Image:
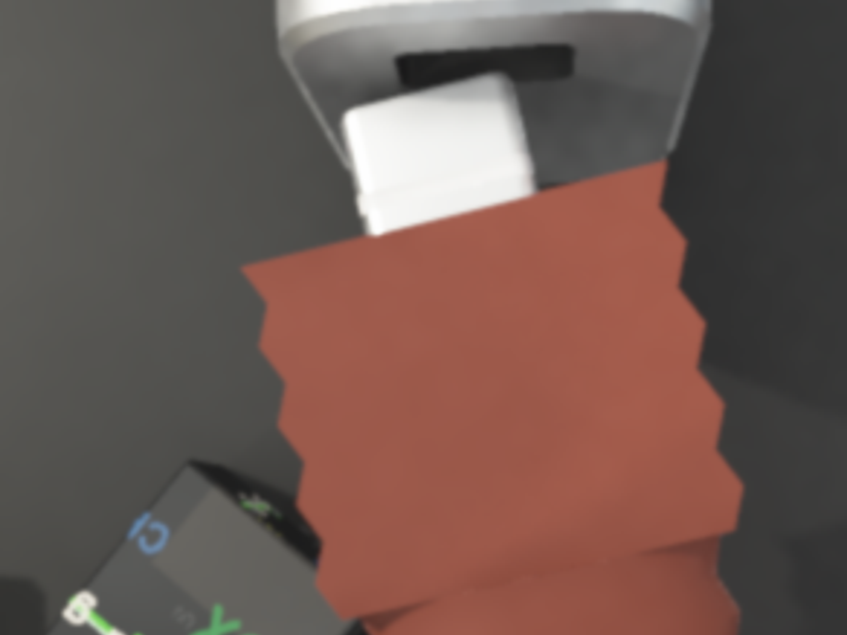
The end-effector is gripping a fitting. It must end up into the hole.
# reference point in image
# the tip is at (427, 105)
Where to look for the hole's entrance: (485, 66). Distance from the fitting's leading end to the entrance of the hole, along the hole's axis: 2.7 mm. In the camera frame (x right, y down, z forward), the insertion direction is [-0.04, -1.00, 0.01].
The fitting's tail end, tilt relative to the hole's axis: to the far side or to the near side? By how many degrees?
far side, 1°
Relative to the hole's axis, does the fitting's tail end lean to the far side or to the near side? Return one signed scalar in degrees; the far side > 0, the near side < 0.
1
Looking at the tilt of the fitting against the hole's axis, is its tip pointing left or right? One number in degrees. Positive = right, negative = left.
-11
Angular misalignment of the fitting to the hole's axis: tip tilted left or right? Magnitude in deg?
left, 11°
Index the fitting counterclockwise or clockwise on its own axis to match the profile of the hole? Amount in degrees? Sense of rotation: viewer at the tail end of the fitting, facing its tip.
0°
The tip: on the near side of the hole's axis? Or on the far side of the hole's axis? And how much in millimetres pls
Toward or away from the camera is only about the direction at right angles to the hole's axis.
far side, 2.7 mm
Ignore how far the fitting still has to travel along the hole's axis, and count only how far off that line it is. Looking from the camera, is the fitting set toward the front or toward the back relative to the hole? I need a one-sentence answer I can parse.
It is set toward the back.
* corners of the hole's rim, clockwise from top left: (390, 53), (575, 41), (574, 79), (403, 89)
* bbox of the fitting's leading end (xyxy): [340, 69, 508, 138]
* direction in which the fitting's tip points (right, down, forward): [-0.23, -0.97, 0.00]
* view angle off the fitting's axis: 74°
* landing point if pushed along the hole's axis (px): (426, 78)
